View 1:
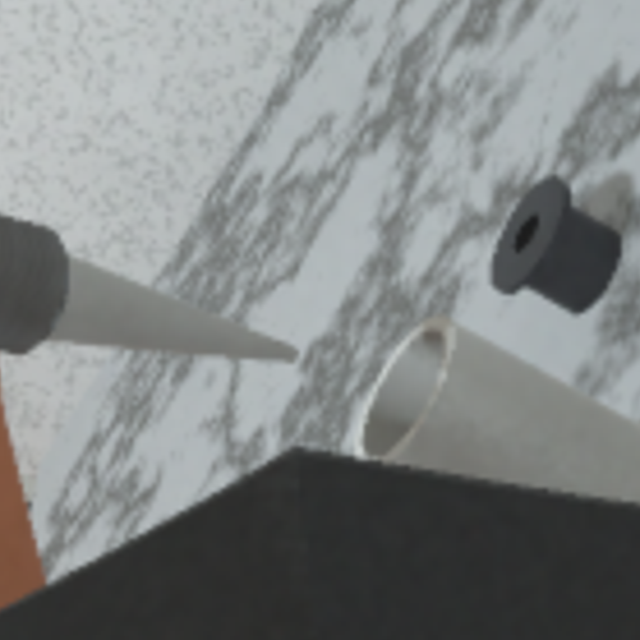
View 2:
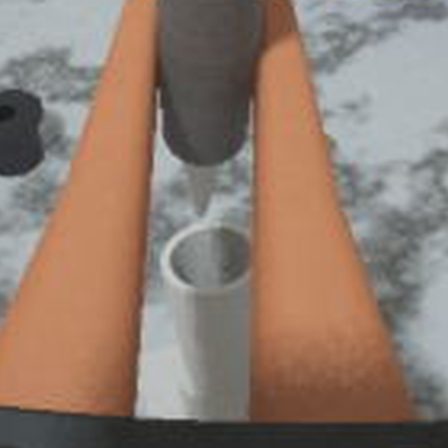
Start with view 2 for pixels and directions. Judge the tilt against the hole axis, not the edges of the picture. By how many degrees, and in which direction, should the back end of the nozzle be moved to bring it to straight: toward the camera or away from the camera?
25°, away from the camera
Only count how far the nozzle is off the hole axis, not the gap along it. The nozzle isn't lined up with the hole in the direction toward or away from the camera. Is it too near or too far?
Too near
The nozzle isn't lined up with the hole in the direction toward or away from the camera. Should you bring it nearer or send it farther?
Farther
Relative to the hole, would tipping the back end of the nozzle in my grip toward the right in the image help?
No
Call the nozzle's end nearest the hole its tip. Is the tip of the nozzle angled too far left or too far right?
Too far left
